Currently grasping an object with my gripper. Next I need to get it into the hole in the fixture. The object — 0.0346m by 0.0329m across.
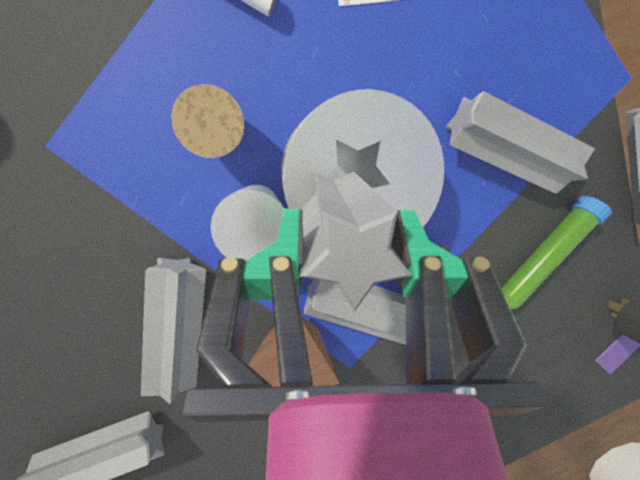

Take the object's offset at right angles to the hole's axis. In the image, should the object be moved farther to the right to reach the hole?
Yes
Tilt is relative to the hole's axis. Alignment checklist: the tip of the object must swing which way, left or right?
left
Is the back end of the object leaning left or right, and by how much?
Left, 5°
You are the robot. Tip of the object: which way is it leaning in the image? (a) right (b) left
a
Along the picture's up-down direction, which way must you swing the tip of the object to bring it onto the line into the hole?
Downward
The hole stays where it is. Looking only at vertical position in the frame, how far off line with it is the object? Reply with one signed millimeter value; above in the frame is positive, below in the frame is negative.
-13.8 mm
